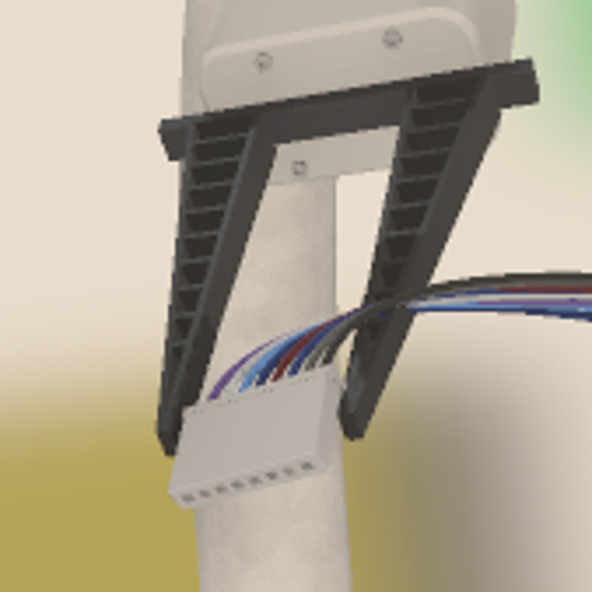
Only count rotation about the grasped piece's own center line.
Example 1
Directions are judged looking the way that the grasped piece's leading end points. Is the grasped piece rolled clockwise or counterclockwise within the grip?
Clockwise
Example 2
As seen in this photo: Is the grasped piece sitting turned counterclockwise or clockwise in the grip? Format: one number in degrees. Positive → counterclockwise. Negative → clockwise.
14.5
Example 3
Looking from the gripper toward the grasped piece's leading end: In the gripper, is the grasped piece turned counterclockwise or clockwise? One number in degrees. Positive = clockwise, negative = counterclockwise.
14.5
